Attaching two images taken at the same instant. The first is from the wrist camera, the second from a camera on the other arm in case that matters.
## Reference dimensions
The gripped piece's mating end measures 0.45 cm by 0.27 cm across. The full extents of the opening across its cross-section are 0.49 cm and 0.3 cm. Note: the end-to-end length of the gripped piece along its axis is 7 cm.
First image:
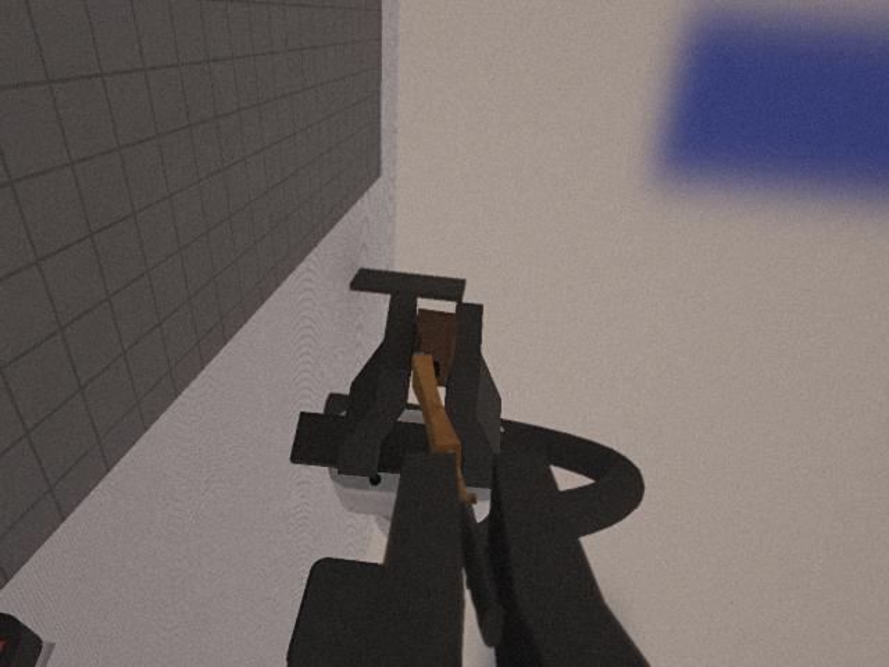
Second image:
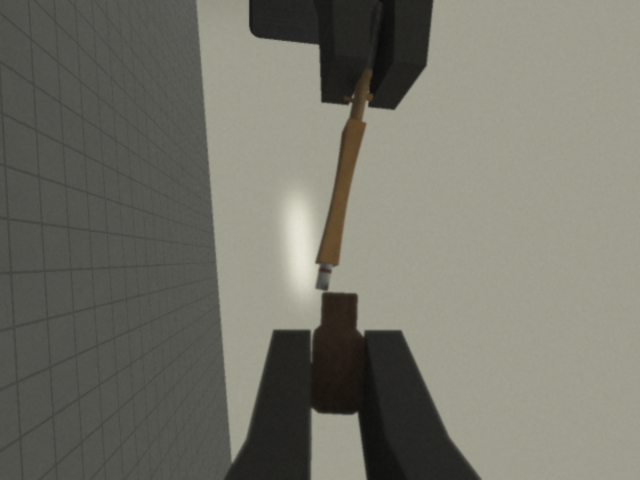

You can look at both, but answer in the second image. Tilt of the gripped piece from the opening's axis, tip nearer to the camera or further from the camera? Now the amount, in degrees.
Nearer, 2 deg
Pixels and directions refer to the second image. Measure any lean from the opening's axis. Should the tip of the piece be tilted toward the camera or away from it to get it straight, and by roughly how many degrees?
Away from the camera, 2°
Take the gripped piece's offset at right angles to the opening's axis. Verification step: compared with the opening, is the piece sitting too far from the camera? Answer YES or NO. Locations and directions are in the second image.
YES
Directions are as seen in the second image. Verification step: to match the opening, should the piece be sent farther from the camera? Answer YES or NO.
NO
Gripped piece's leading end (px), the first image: (418, 360)
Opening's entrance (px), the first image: (433, 370)
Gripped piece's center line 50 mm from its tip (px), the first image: (460, 510)
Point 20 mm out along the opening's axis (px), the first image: (433, 417)
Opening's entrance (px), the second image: (339, 292)
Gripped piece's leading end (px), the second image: (321, 290)
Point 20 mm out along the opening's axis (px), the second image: (342, 202)
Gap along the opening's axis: 0.4 mm
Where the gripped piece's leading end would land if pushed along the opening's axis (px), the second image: (321, 291)
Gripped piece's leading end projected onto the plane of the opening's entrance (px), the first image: (418, 359)
